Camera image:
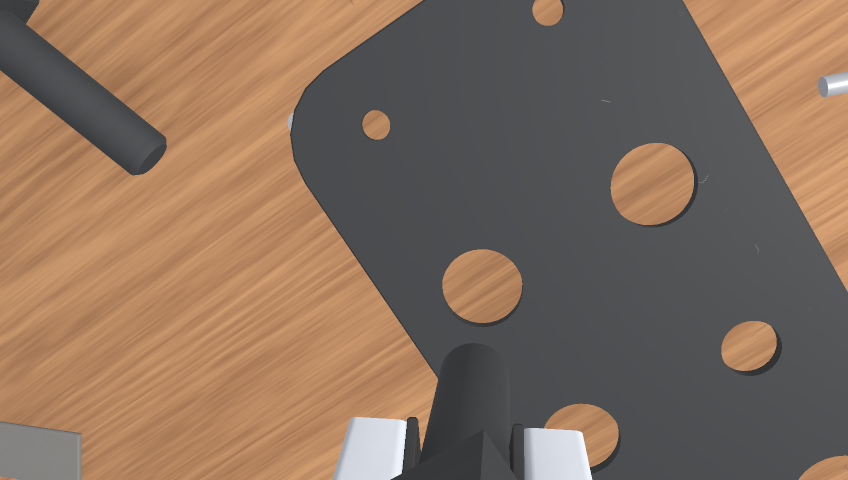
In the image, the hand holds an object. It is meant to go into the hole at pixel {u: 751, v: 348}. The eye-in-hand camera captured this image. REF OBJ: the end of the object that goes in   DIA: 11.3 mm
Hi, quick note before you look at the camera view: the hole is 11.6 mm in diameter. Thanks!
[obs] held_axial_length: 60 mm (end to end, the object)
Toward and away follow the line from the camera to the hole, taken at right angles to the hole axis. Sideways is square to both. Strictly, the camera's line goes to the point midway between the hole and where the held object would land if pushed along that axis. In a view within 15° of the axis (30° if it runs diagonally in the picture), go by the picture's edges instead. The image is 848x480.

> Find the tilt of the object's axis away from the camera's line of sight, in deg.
23.2 degrees
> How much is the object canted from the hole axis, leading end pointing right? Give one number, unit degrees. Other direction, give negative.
+1.8
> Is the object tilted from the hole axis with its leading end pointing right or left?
right
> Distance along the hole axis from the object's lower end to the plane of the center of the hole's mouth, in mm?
26 mm
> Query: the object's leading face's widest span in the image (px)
53 px
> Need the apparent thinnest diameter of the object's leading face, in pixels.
49 px
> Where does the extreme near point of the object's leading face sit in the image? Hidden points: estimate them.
[462, 350]
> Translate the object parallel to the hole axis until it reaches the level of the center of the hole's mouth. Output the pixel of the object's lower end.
[475, 320]
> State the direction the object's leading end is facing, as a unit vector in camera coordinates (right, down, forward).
[0.12, -0.21, 0.97]
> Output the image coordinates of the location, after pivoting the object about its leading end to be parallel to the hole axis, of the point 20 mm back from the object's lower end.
[473, 431]
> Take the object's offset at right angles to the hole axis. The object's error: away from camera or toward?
Toward the camera.
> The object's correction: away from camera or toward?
Away from the camera.
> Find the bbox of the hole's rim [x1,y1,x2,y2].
[721, 321, 781, 375]
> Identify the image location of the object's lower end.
[474, 372]
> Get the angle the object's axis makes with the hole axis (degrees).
2.1 degrees
